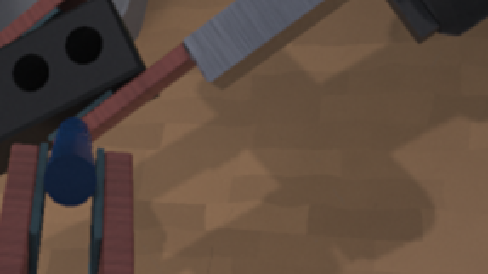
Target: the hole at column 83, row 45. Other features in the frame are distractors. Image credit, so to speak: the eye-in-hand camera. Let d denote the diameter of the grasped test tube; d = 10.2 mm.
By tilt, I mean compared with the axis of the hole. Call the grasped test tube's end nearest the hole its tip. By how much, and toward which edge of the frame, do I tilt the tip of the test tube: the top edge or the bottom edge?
13° toward the bottom edge
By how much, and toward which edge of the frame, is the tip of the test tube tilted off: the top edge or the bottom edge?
13° toward the top edge
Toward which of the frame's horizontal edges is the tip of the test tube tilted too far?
Toward the top edge
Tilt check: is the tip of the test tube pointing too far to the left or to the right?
left
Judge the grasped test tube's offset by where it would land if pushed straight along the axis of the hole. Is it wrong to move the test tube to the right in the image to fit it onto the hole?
No
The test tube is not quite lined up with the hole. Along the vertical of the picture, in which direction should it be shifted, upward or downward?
Upward
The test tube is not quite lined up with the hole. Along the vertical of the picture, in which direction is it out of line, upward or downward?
Downward
